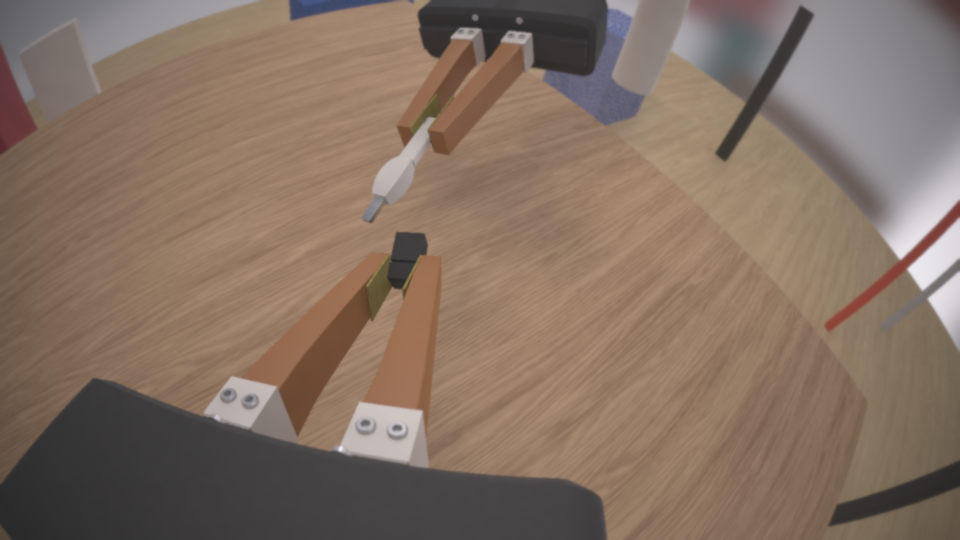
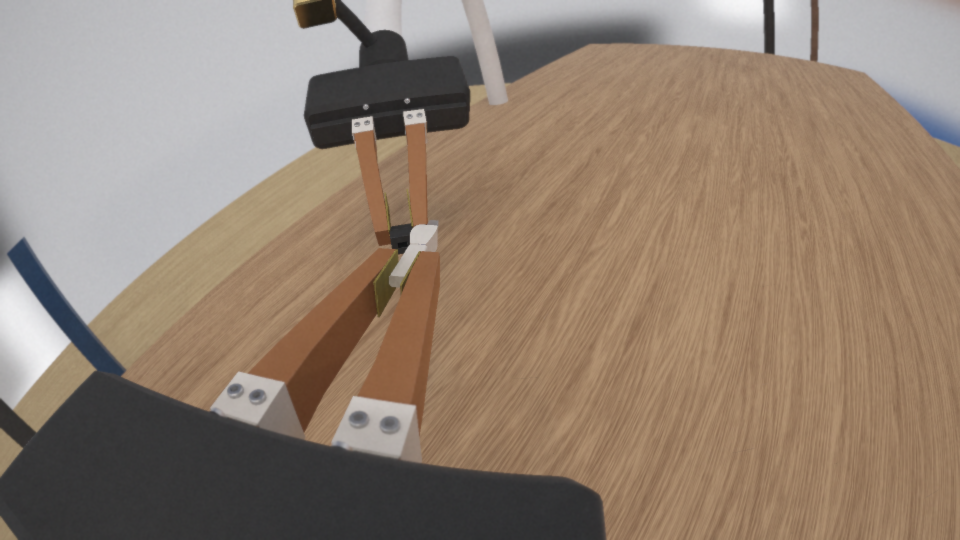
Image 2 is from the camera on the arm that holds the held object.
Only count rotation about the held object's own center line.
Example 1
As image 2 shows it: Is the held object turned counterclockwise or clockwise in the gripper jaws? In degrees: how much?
0.0°

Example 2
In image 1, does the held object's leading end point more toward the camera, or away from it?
Toward
